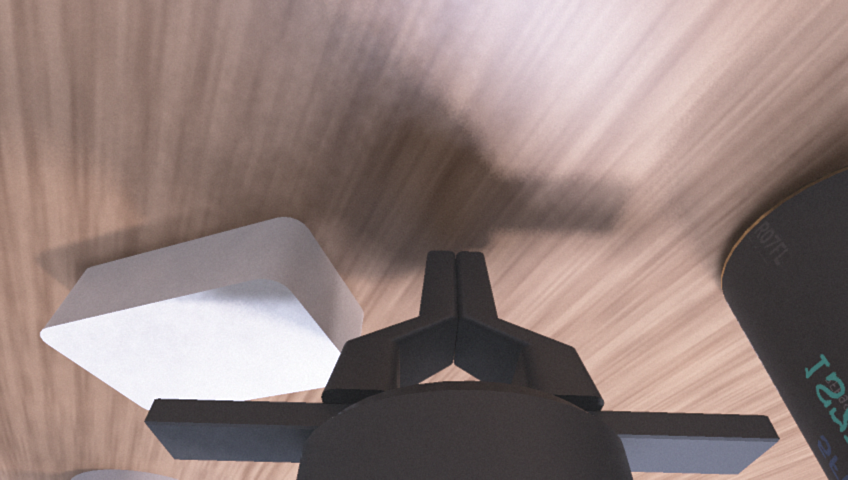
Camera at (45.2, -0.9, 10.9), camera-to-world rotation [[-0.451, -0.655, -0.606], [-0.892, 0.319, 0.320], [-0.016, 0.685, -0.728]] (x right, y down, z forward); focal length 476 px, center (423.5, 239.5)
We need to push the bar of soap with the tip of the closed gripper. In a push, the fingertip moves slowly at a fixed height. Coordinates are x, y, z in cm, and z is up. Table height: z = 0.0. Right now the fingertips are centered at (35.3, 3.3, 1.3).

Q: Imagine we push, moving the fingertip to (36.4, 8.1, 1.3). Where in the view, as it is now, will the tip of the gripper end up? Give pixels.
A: (300, 303)

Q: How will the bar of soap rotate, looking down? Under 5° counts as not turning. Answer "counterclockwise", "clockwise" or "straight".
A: straight

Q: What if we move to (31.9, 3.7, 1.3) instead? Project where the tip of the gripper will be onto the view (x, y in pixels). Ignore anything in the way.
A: (483, 343)
